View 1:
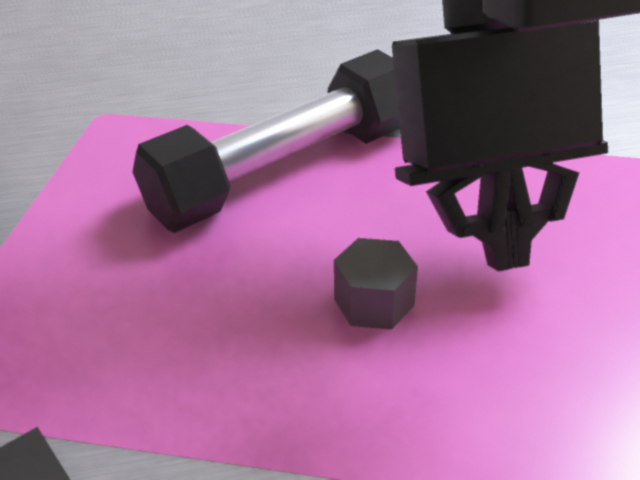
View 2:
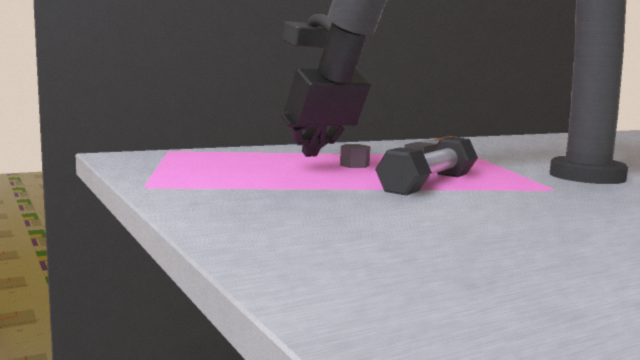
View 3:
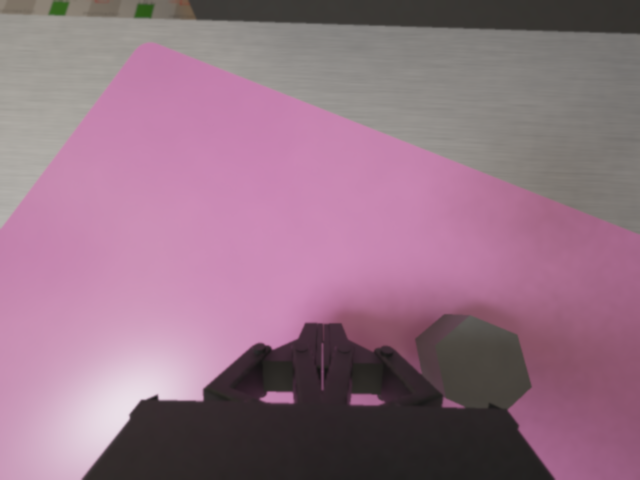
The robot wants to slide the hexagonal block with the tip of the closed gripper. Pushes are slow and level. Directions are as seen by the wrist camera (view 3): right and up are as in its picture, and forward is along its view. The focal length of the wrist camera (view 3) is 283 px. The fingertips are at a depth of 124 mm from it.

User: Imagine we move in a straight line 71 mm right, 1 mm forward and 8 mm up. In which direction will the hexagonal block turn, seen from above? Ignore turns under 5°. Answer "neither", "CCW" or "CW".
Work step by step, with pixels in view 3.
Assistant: The push goes from (323, 335) to (483, 317).
In view 3, it goes mostly right.
The center of mass is at (466, 360). Projected to the push's height, it's at (471, 361).
The push's line passes above the center of mass.
Pushing right, above the center of mass, turns it clockwise.
Answer: CW
